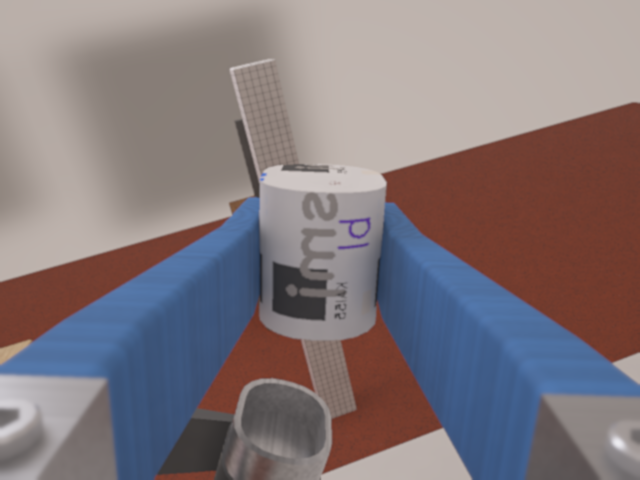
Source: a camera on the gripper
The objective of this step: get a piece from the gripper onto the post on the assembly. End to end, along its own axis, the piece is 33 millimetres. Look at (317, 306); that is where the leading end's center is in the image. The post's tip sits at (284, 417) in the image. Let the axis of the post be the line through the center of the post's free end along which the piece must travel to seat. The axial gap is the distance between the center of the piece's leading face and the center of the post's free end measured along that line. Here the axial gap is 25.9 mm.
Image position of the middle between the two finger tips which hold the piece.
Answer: (319, 238)

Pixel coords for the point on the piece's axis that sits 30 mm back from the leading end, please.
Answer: (322, 189)

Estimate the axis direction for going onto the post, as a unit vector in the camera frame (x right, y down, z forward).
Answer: [-0.29, 0.92, 0.27]

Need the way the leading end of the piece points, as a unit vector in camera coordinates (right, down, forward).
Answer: [-0.04, 0.95, 0.30]

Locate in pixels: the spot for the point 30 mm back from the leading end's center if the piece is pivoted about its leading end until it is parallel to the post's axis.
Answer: (354, 194)

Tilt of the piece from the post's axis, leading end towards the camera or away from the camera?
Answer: Away

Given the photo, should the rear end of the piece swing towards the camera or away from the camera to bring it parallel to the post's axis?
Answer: Away

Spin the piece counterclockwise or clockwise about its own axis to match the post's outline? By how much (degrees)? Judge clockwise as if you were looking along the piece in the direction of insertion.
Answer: 0.0°

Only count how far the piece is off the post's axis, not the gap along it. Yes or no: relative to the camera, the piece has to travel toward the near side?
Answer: Yes

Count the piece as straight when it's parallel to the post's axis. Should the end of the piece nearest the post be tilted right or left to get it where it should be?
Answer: left

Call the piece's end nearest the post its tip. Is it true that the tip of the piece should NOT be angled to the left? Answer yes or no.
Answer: no

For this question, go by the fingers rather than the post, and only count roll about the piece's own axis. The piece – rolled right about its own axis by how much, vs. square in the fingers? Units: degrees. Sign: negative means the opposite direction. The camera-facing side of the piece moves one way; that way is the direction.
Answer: 0.0

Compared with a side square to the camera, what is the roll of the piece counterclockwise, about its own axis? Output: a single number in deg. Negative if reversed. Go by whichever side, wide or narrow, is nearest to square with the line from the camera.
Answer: 0.7
